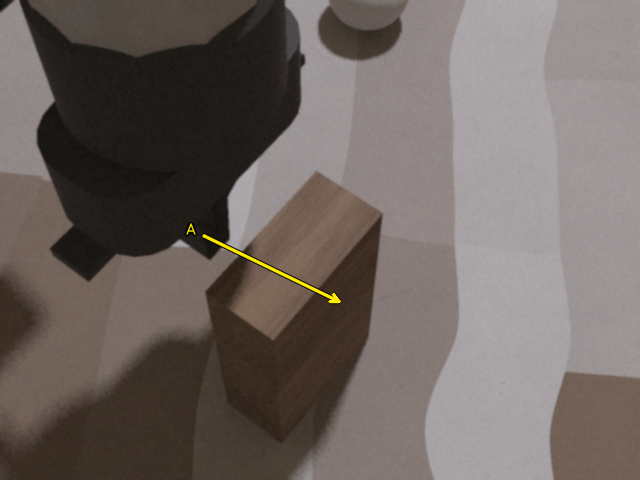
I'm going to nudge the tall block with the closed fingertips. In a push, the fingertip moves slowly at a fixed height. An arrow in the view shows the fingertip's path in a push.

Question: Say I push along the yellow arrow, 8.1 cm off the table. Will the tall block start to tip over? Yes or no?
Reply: Yes
